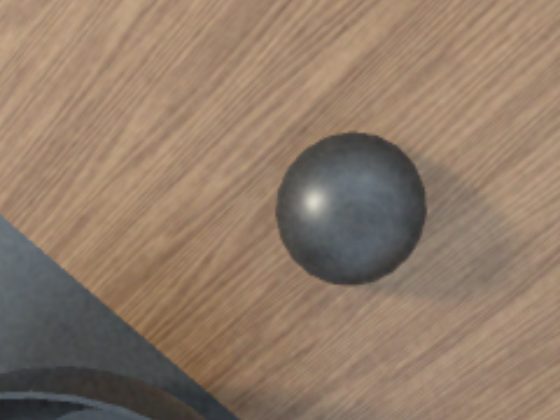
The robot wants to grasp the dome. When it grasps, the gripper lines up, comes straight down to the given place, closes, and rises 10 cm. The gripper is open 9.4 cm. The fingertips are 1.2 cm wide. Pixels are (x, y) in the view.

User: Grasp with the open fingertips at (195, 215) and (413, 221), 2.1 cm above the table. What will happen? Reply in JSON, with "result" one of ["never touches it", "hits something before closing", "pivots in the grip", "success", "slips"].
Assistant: {"result": "hits something before closing"}
